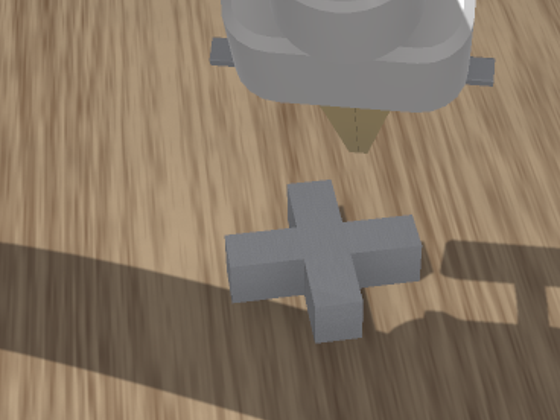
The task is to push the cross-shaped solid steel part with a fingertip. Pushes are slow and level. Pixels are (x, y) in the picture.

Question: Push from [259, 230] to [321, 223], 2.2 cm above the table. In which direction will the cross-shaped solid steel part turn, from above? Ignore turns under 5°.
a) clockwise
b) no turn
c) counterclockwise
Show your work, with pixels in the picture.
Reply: In the picture, it goes mostly right.
The center of mass is at [323, 258]. Projected to the push's height, it's at [323, 251].
The push's line passes above the center of mass.
Pushing right, above the center of mass, turns it clockwise.
Answer: a
